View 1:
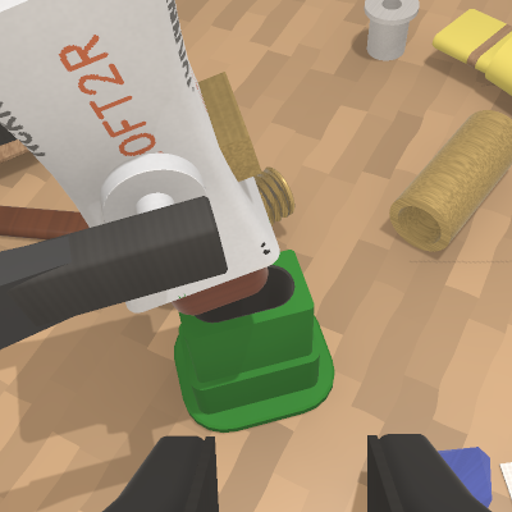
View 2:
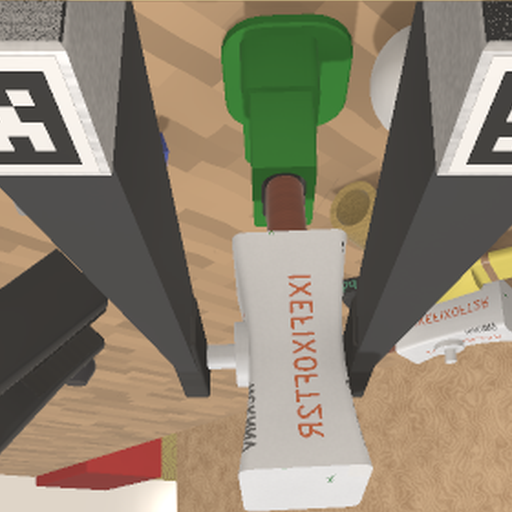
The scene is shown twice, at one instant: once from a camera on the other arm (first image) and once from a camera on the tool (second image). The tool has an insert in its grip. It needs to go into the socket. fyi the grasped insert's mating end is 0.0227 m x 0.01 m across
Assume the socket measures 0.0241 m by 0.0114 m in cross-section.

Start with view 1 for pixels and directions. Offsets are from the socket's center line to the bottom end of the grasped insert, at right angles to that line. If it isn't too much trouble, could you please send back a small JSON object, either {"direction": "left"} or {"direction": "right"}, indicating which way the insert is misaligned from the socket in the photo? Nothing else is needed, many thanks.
{"direction": "left"}
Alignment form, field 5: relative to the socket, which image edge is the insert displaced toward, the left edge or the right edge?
Left edge
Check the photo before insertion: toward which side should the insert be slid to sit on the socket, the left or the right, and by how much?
The right, 4 mm
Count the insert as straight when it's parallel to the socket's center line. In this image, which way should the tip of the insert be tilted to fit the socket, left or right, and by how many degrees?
Left, 11 degrees
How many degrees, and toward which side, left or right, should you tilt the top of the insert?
11 degrees, right
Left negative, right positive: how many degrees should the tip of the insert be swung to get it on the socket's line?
-11°
